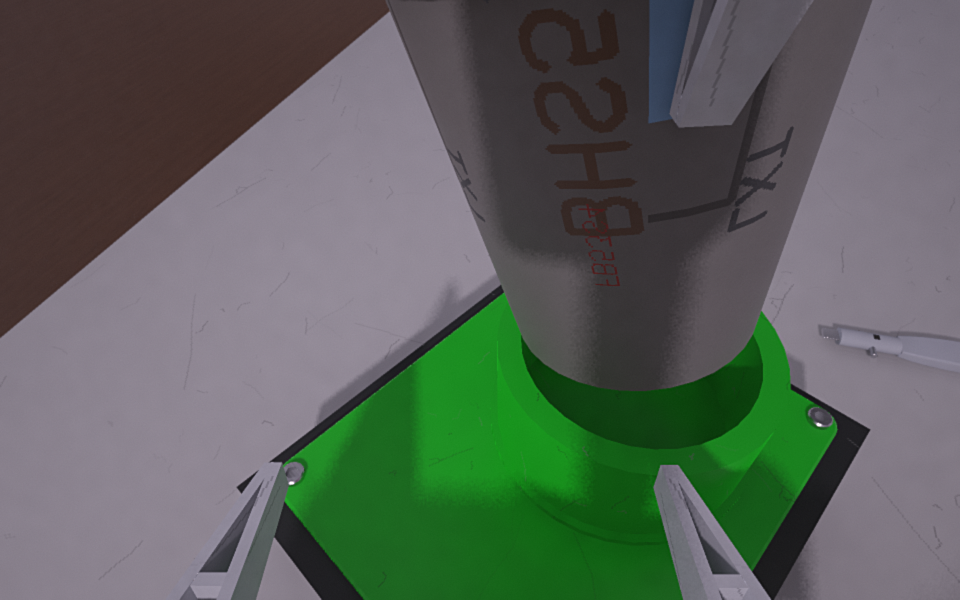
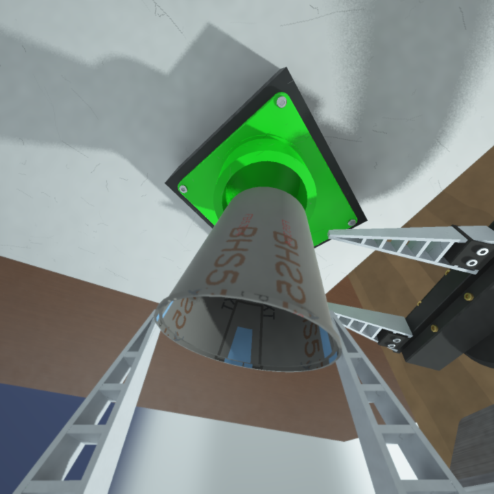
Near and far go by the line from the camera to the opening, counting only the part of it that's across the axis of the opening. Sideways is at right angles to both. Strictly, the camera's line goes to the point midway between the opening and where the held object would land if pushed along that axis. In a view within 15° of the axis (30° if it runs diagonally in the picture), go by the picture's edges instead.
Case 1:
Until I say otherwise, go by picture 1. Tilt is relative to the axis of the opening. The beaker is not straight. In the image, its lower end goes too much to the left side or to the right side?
right
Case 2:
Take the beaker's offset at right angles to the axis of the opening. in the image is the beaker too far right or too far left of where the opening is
too far left
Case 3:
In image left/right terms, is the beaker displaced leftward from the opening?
Yes
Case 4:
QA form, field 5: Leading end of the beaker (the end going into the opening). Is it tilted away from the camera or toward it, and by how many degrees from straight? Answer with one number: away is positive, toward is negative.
-3°
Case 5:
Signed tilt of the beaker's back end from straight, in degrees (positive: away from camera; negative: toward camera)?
+3°
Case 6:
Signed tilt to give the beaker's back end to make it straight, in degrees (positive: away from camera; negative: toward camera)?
-3°
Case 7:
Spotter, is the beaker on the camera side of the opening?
Yes
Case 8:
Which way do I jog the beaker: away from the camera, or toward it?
away
